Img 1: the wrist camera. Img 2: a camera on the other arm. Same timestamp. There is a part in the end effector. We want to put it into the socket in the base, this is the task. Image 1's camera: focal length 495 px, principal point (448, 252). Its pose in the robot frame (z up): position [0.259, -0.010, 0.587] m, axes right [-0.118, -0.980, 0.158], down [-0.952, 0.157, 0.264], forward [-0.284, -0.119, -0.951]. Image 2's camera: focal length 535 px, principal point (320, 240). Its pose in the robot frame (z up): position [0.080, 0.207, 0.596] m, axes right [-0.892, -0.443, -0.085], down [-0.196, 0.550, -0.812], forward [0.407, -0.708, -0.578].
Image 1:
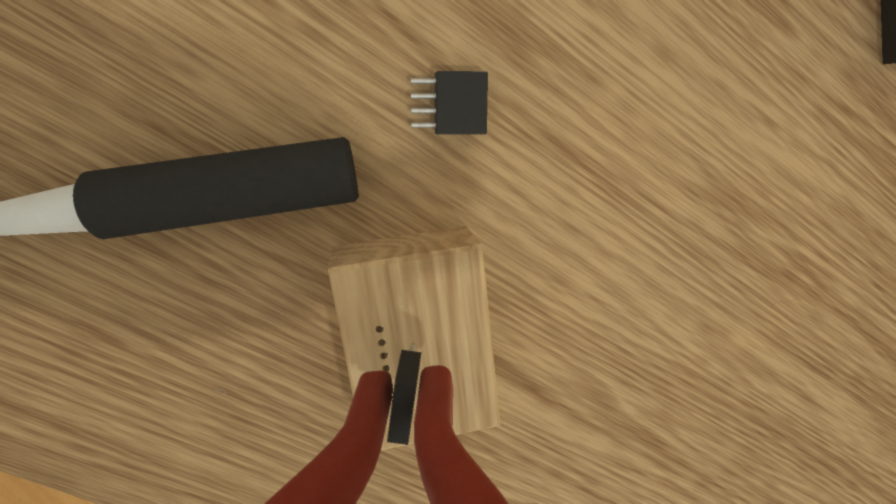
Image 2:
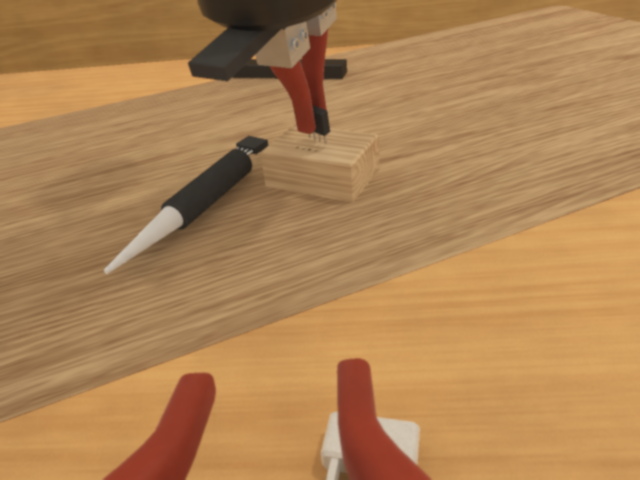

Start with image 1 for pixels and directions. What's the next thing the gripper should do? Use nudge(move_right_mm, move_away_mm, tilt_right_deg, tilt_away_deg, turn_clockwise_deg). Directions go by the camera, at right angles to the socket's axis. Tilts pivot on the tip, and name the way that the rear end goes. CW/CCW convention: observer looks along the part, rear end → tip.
nudge(-6.0, -3.6, 11, -2, -15)
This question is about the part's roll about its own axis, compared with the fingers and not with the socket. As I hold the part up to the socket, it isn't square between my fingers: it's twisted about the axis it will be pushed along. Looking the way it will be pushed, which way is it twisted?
Clockwise
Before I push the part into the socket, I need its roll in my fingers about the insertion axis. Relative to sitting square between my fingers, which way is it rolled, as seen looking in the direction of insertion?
Clockwise
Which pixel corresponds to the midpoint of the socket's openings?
(383, 349)
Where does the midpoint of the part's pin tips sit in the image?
(410, 364)
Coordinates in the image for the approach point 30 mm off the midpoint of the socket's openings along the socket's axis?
(388, 424)
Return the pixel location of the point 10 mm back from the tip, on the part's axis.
(405, 388)
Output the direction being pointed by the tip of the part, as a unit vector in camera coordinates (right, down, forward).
[0.02, -0.32, 0.95]
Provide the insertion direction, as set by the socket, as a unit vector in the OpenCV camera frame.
[-0.16, -0.26, 0.95]
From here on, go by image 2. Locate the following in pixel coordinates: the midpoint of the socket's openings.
(306, 148)
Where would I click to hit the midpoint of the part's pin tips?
(317, 140)
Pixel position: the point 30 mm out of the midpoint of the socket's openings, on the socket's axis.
(300, 91)
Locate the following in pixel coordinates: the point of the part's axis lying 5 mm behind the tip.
(316, 132)
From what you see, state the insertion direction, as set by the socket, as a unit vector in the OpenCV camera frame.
[0.08, 0.81, 0.58]
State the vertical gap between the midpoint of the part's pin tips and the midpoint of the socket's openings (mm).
3
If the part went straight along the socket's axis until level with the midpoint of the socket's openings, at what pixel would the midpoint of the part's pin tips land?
(318, 145)
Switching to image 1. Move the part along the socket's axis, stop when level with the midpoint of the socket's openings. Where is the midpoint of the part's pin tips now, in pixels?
(409, 359)
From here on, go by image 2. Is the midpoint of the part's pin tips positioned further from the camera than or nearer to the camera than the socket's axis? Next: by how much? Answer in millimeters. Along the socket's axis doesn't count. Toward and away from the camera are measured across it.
3 mm further
